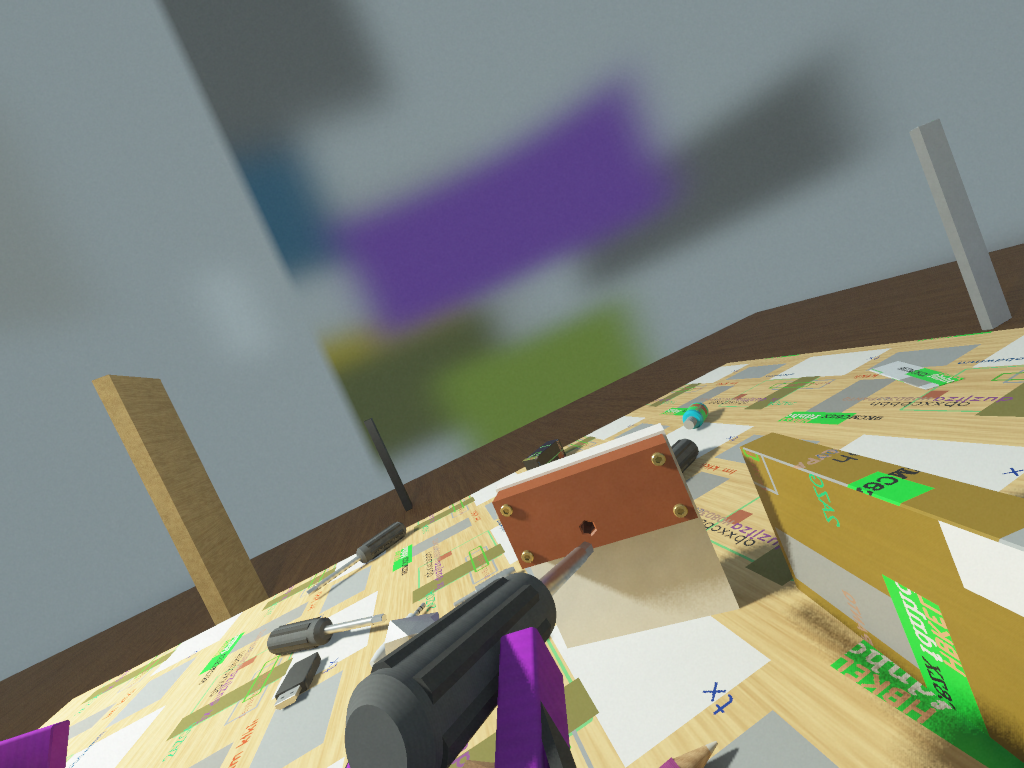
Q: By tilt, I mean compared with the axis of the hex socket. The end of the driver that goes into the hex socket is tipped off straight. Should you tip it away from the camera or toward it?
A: toward
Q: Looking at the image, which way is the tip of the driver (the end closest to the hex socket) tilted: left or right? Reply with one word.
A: right
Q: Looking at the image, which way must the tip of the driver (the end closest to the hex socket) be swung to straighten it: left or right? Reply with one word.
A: left
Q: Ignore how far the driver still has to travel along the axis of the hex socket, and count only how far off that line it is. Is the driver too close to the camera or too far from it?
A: Too far
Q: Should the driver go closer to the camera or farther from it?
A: Closer
